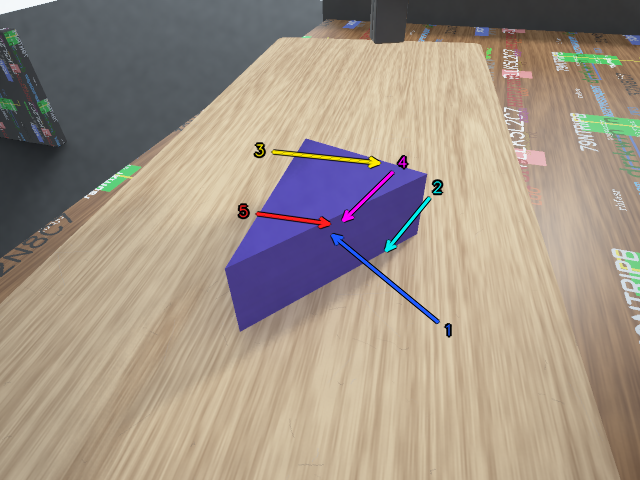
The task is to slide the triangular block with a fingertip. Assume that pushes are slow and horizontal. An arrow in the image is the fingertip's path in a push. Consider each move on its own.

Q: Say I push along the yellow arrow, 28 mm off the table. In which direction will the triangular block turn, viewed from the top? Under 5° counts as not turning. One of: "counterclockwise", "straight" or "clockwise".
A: clockwise

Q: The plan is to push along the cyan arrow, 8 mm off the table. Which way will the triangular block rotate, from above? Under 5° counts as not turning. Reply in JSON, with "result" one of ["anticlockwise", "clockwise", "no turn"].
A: {"result": "clockwise"}
